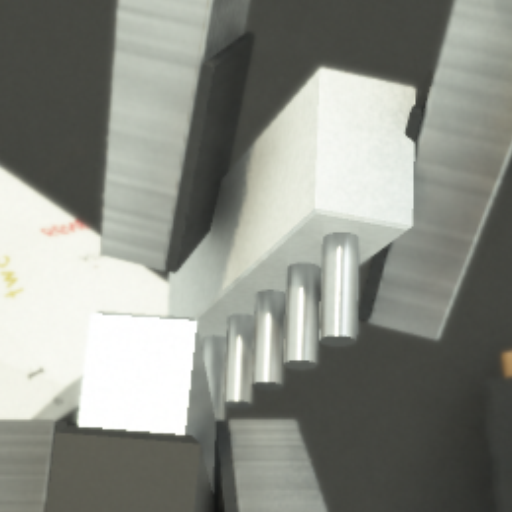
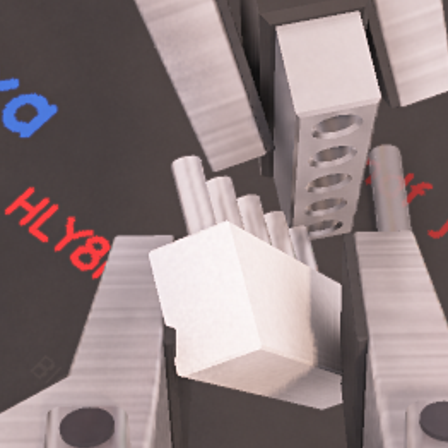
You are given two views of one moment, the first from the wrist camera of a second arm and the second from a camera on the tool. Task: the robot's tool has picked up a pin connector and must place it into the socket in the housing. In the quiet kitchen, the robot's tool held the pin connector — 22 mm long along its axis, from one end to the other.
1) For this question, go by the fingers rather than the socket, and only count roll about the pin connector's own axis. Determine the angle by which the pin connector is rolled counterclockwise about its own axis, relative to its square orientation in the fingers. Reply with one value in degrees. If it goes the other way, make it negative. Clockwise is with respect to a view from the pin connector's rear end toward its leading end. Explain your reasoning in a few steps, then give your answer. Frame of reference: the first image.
Across its leading end, its midline runs from (252, 383) to (282, 388)
Square in the fingers, that would run from (251, 385) to (283, 386)
So it's rolled about 23° counterclockwise
Answer: 23

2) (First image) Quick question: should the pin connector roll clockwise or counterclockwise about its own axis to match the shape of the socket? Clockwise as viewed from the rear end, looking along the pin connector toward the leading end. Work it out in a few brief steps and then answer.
Across its leading end, its midline runs from (252, 383) to (282, 388)
Matched to the socket, that would run from (251, 385) to (283, 386)
So it's rolled about 23° counterclockwise
Answer: Clockwise

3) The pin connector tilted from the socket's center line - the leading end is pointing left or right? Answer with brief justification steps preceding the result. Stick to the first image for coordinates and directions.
Leading end at (267, 386)
20 mm back along its center line: (275, 193)
If it were straight, that would be at (285, 194)
The difference has a component of 10.0 px left
At about 10.01 px/mm, that's 10.0 / 10.01 = 1.0 mm
Its rear end leans asin(1.0 / 20) = 3° that way, so its leading end points right
Answer: Right

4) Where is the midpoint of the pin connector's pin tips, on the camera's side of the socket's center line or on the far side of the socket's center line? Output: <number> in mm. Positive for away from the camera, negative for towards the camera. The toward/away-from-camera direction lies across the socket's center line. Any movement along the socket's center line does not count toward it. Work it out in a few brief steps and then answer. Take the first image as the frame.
The first image: leading end at (267, 386), socket at (165, 383)
The second image: leading end at (246, 200), socket at (328, 183)
Let g be the gap along the axis, d the offset away from the first image's camera, and s the offset to the right in the first image
s ≈ 9.9 mm
In the first image it looks 0.8 mm out along the axis: 0.96 g - 0.28 d + 0.01 s = 0.8
In the second image it looks -0.4 mm out along the axis: 0.94 g + 0.34 d - 0.02 s = -0.4
Solving: g = 0.3 mm, d = -1.4 mm
Answer: -1.4
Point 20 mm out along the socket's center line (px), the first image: (186, 194)
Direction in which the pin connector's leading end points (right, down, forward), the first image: [-0.06, 0.98, -0.19]
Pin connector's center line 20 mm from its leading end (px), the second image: (290, 363)
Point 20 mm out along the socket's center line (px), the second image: (367, 346)
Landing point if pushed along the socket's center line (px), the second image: (245, 198)
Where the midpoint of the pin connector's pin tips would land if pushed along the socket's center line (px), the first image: (267, 389)
